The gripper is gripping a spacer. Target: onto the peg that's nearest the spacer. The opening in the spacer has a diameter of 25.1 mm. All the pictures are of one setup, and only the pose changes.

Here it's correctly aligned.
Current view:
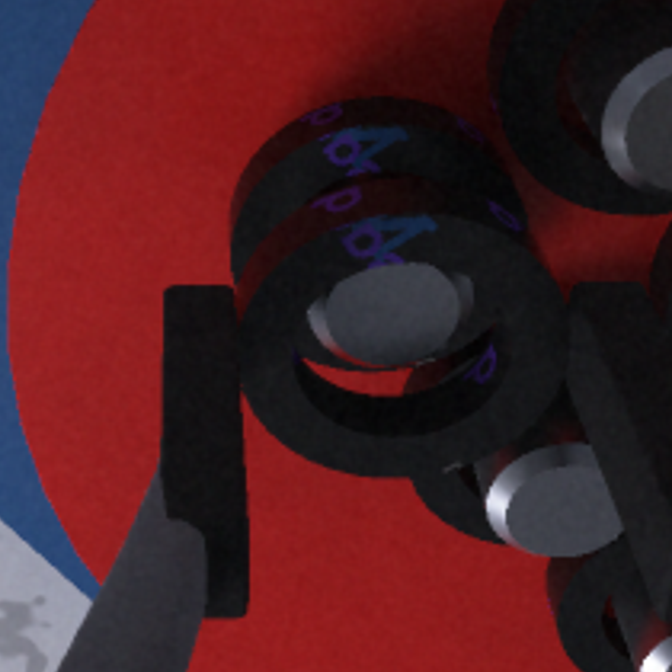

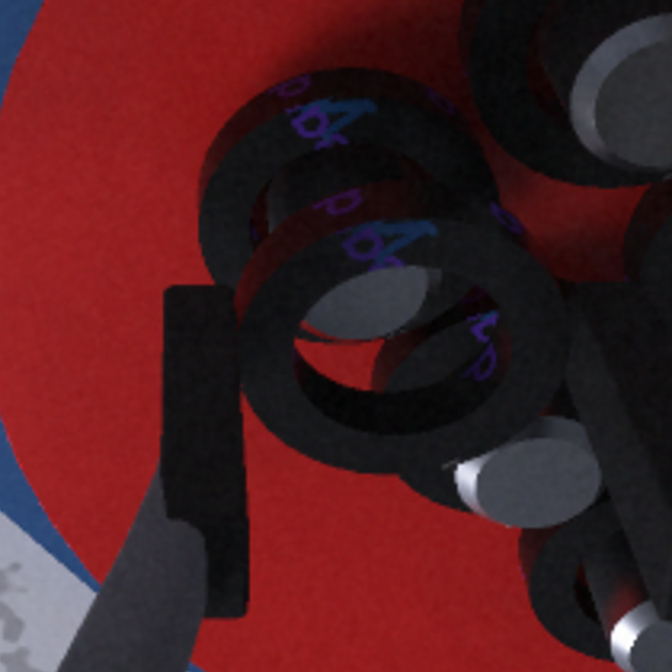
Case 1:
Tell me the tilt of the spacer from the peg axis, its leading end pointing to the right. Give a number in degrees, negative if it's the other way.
0
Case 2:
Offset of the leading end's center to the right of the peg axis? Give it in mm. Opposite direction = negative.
3
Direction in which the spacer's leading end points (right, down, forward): [0.05, -0.51, 0.86]
